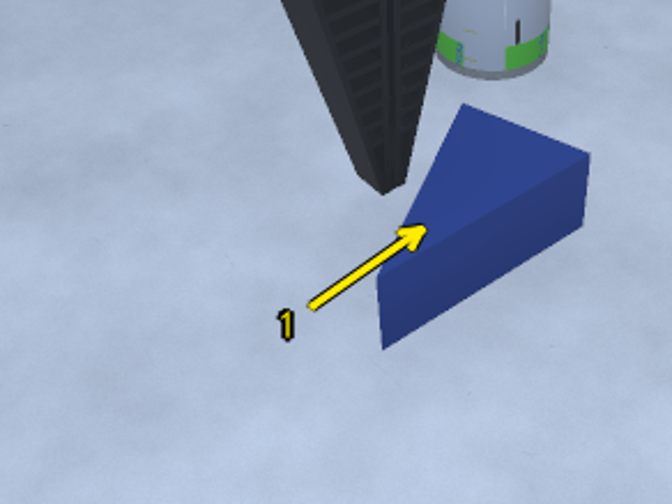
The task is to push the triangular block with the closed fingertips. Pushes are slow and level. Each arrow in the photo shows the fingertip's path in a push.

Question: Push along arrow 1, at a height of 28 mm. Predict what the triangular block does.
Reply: It slides, and turns counterclockwise by about 20° (seen from above).
